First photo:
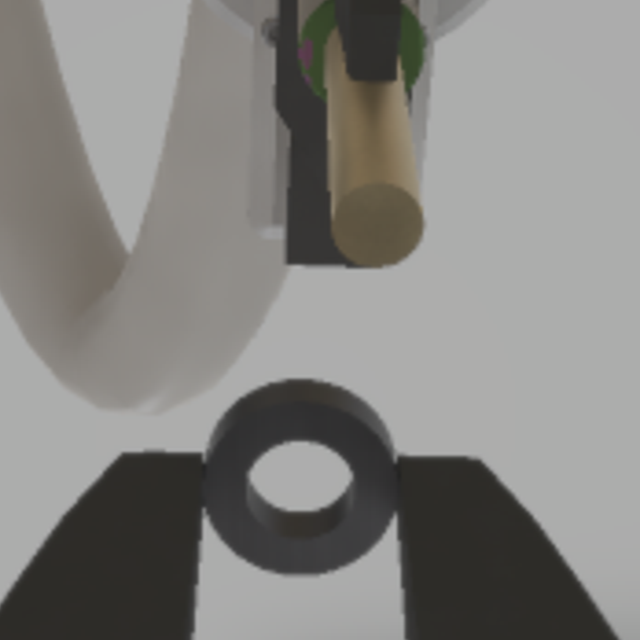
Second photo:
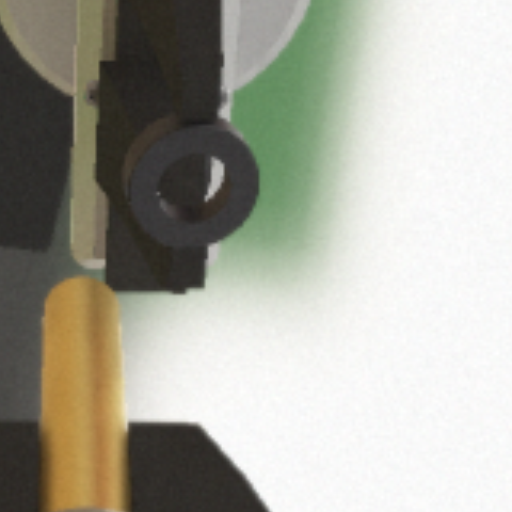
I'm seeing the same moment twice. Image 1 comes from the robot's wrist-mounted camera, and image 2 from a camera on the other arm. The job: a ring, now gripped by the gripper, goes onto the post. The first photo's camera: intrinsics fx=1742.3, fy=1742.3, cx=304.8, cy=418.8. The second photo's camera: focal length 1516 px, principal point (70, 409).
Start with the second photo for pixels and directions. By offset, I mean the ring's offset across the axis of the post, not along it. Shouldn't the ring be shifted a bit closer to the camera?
No
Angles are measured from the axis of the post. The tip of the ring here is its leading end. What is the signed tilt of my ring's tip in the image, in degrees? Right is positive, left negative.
6°
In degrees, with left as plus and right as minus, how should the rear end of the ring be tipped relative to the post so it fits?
-6°
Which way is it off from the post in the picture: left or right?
Right
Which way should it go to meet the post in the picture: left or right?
Left
